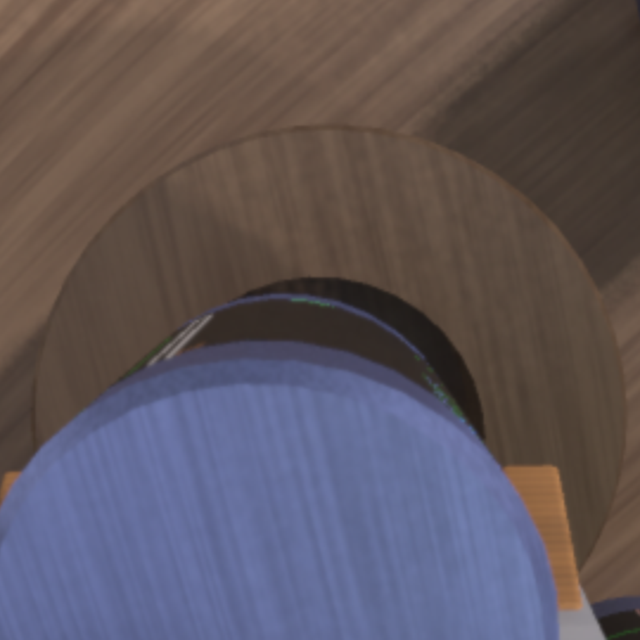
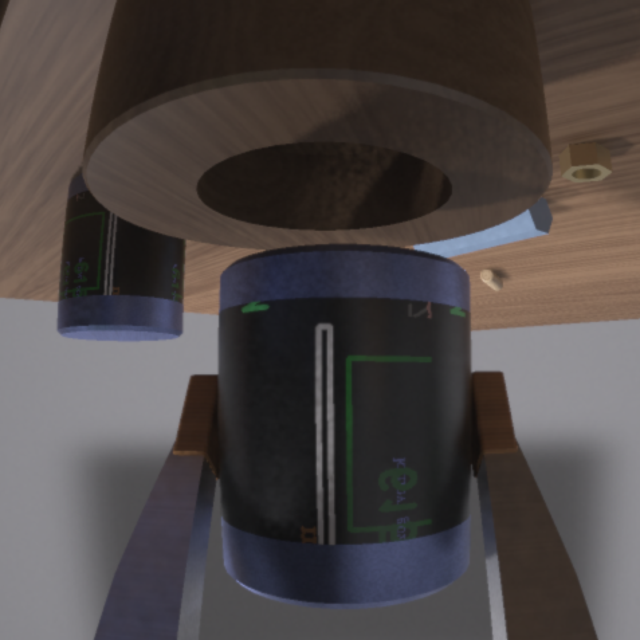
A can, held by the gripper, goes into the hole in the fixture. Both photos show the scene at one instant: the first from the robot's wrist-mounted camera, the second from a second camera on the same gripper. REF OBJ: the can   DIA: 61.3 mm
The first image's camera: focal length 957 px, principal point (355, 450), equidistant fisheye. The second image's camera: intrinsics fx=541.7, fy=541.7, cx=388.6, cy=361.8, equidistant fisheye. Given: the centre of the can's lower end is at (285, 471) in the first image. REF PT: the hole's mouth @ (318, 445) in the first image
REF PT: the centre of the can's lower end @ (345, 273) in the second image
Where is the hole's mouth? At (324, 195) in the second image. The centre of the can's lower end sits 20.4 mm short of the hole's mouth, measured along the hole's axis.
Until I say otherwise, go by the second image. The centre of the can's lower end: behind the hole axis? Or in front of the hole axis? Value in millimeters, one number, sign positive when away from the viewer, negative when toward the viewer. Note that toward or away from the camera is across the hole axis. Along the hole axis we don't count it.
+0.2

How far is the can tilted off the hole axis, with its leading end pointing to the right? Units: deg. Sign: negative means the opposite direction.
+0.6
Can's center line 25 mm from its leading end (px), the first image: (280, 516)
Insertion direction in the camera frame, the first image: [-0.03, -0.24, 0.97]
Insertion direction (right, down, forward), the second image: [-0.01, -1.00, 0.04]
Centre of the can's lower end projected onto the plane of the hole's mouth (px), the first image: (290, 443)
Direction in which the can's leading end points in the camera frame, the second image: [0.00, -1.00, 0.04]
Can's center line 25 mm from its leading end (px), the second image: (344, 374)
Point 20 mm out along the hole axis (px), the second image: (323, 271)
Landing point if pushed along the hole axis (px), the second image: (345, 195)
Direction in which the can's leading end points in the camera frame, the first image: [-0.04, -0.25, 0.97]
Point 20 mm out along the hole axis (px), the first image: (316, 473)
